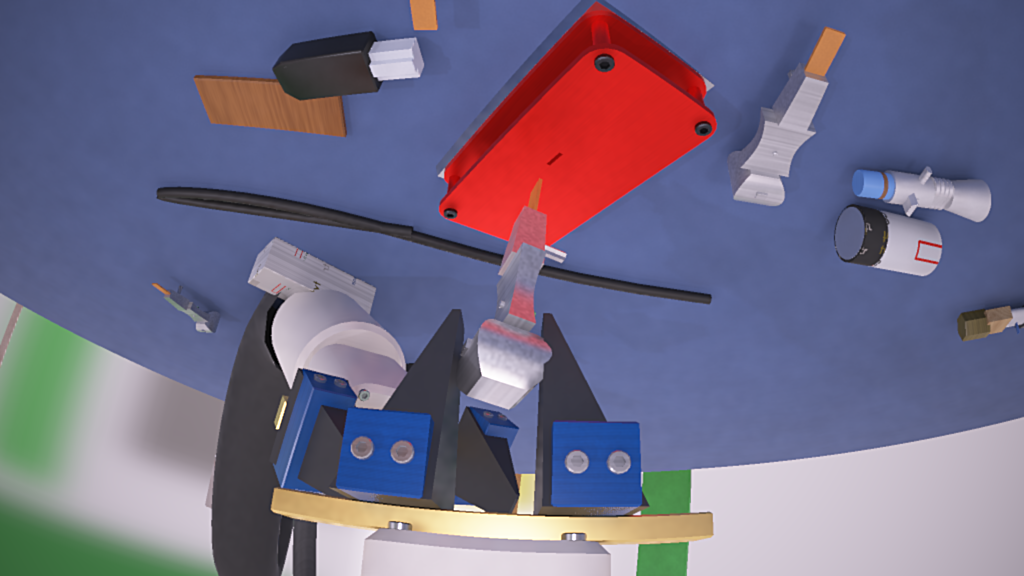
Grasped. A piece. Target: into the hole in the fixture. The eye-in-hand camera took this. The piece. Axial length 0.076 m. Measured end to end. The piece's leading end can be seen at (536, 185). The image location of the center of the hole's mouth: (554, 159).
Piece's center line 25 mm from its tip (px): (526, 238)
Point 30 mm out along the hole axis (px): (554, 235)
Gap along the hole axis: 9.5 mm
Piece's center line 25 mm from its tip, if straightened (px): (535, 252)
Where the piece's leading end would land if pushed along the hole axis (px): (537, 163)

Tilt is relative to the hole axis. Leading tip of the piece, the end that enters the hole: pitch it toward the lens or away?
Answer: Toward the lens

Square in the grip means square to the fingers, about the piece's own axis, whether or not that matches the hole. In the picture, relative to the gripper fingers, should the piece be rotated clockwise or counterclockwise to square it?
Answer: It should be rotated counterclockwise.

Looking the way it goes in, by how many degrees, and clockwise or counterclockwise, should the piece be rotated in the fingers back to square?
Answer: It should be rotated 21.1° counterclockwise back to square.

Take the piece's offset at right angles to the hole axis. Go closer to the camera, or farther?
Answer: Closer.

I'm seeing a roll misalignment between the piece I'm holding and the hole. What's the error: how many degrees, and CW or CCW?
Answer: 12.1° CCW

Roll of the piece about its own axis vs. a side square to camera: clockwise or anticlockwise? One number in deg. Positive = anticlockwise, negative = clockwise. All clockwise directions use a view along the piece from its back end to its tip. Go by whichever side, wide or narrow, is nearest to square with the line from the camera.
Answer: -15.1

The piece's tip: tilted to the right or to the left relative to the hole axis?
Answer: Right

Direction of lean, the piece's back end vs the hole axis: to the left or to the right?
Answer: Left
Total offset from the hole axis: 6.3 mm
